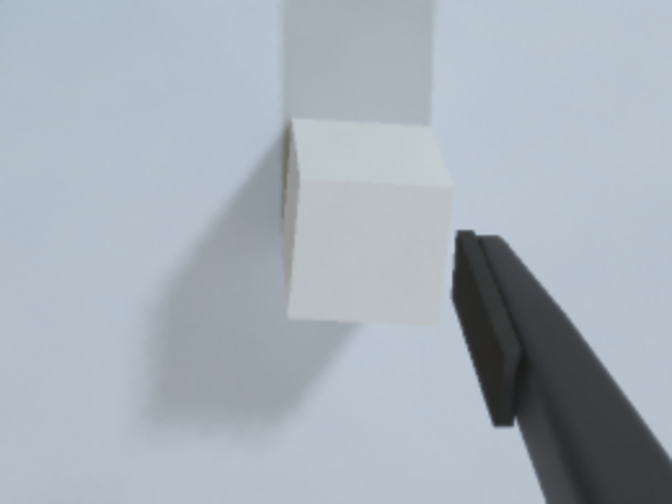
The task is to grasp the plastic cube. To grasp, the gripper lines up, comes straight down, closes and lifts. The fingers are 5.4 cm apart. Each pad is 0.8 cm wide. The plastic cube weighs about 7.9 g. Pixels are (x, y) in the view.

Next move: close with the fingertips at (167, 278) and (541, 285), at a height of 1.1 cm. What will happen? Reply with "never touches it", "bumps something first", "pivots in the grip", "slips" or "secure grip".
secure grip
